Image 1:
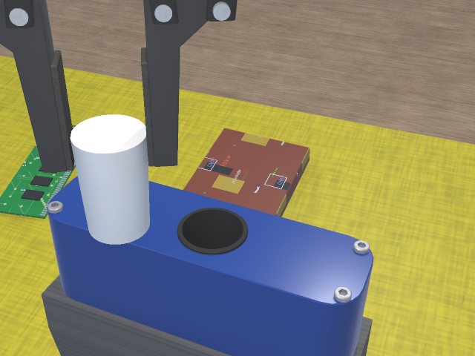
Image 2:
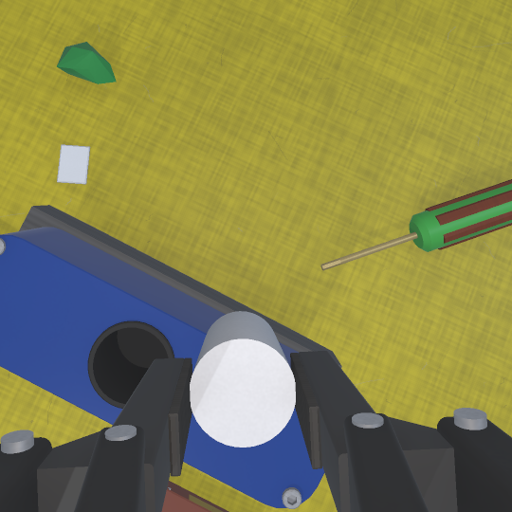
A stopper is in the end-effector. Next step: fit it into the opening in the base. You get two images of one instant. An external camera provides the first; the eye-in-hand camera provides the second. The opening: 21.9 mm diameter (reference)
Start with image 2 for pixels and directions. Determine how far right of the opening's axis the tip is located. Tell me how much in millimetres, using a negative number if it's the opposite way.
+28
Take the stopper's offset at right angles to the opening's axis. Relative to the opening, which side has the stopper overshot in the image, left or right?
Right
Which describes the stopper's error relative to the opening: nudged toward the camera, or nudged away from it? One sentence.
It's nudged toward the camera.
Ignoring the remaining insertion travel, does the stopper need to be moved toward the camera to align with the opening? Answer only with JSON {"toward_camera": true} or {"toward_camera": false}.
{"toward_camera": false}
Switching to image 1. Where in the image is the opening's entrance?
[212, 228]
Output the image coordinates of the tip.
[119, 224]
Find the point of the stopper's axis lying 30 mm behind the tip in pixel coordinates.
[110, 148]
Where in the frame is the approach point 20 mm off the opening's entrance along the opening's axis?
[212, 182]
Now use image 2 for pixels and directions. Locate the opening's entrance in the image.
[131, 365]
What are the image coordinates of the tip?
[240, 348]
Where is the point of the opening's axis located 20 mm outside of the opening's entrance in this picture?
[117, 388]
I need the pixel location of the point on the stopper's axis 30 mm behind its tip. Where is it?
[242, 384]
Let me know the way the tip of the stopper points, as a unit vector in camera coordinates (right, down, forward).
[-0.01, 0.03, 1.00]
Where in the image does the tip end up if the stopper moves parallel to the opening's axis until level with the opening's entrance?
[240, 340]
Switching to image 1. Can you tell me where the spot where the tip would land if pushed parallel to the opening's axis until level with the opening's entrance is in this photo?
[121, 245]
